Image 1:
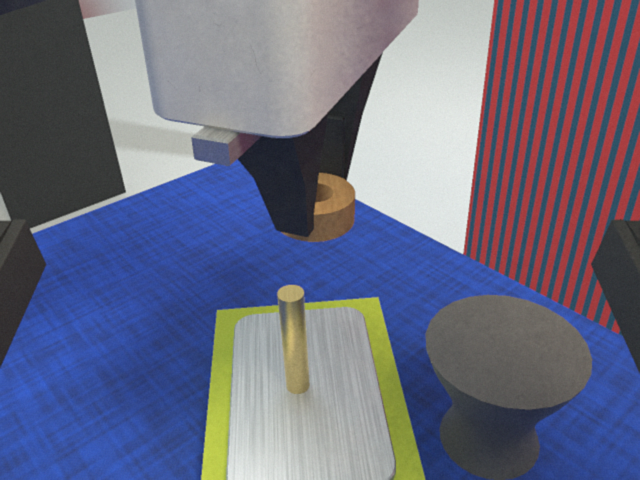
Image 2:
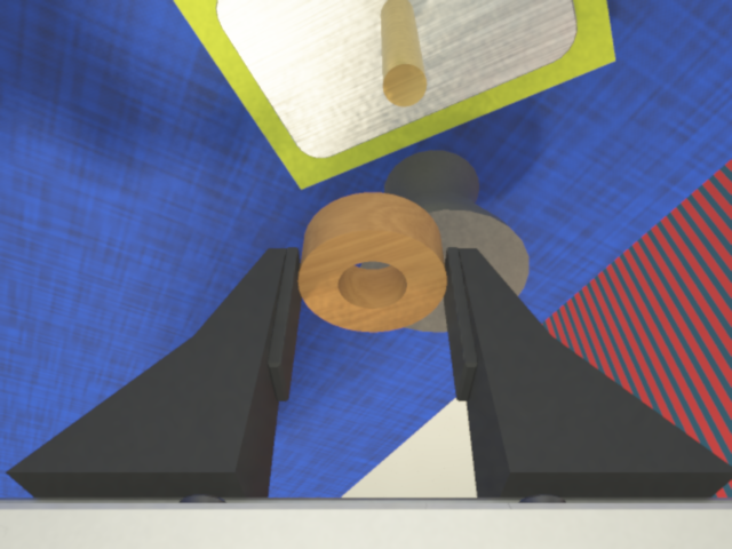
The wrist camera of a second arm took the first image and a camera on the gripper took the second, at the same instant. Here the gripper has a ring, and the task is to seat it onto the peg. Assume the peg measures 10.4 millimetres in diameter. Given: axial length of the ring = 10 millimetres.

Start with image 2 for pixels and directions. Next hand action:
Tilt the ring's back end 2 degrees nearer to the camera, pivoting on its leading end. Shift the ring 8.4 mm to the right and 14.0 mm nearer to the camera. Then push it straight on.
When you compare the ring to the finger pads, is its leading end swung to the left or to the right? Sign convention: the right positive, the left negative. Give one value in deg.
0
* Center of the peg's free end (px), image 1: (290, 293)
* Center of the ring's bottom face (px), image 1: (314, 219)
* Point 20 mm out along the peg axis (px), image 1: (287, 251)
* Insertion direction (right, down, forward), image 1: [0.04, 0.83, 0.56]
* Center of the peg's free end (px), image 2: (404, 86)
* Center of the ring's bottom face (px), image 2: (372, 247)
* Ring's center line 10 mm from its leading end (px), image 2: (372, 284)
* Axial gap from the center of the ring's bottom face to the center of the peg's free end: 41.1 mm
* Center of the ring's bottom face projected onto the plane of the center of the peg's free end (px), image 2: (372, 141)
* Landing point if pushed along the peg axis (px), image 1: (318, 313)
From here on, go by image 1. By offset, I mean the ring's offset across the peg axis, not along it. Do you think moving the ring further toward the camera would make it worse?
Yes
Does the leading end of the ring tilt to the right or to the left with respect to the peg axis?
Left
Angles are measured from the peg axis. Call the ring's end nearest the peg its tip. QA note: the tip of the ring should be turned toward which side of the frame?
Right
